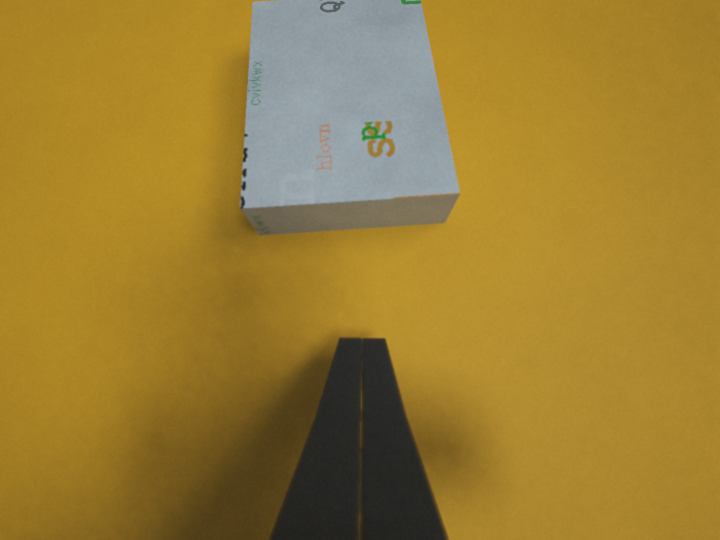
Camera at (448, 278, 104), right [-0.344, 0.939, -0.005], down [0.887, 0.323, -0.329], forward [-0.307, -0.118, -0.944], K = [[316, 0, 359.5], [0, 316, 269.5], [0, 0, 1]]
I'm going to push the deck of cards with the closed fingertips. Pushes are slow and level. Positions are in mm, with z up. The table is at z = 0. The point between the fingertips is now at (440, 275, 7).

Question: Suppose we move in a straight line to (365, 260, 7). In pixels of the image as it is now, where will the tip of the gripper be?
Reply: (391, 142)

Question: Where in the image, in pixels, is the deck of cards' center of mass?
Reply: (344, 106)

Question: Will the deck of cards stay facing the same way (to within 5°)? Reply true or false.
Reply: false
